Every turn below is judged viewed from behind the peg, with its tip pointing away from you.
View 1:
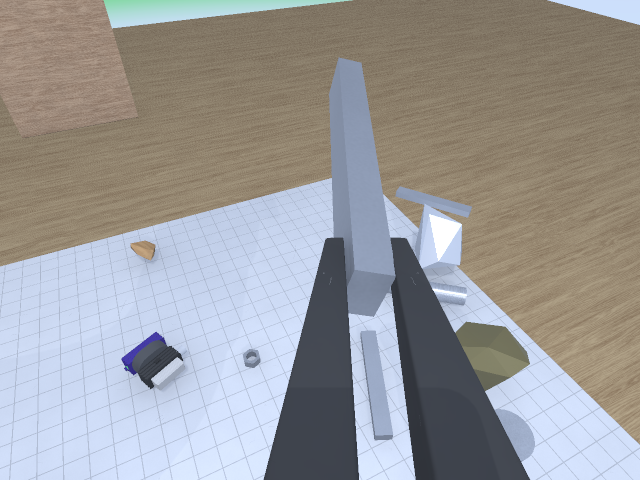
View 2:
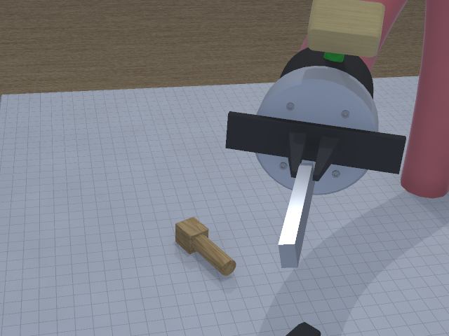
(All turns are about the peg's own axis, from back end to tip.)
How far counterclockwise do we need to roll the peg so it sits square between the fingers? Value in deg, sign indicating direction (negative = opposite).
13.0
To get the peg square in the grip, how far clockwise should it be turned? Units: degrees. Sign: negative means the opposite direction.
-13.0
